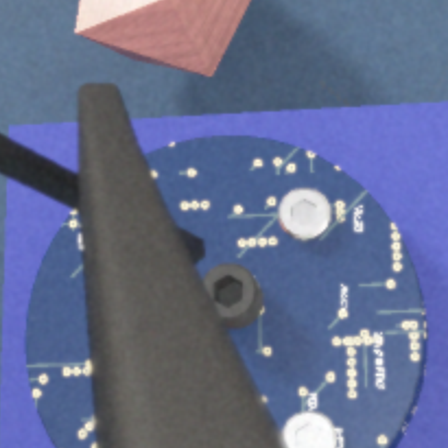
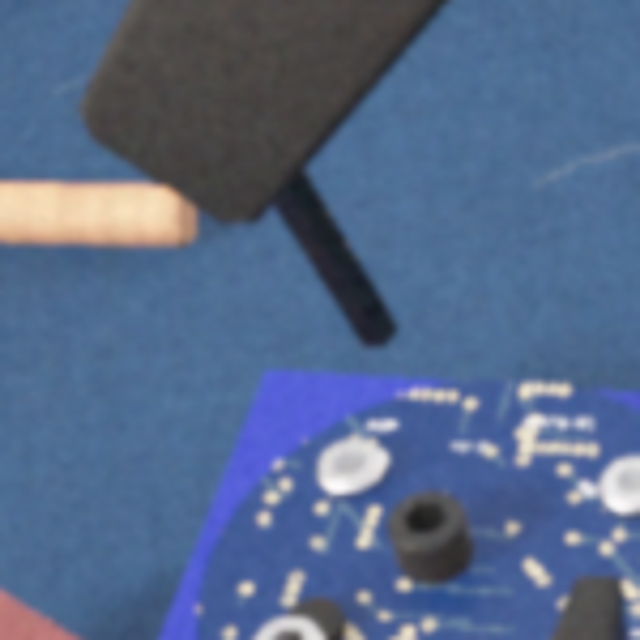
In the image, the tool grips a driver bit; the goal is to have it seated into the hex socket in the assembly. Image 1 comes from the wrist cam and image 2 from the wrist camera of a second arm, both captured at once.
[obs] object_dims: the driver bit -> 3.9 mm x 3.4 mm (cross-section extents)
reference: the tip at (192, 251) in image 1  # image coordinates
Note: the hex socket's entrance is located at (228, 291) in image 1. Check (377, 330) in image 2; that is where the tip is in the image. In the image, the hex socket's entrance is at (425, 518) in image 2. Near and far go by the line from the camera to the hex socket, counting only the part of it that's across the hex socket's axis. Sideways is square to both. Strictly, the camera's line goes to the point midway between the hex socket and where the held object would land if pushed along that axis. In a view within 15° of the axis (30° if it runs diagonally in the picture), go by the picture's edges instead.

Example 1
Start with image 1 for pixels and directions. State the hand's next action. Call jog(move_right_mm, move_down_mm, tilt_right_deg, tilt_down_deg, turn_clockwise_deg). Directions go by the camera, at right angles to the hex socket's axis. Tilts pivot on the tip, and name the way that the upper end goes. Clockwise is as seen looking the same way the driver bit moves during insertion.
jog(0.0, -0.7, 16, 1, 2)
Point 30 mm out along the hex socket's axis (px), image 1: (184, 234)
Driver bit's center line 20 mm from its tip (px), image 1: (105, 207)
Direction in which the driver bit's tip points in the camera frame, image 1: [0.45, 0.33, 0.83]
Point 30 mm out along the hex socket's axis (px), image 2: (357, 291)
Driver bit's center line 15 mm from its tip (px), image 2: (323, 242)
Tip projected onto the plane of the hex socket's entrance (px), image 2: (432, 518)
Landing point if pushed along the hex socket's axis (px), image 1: (228, 297)
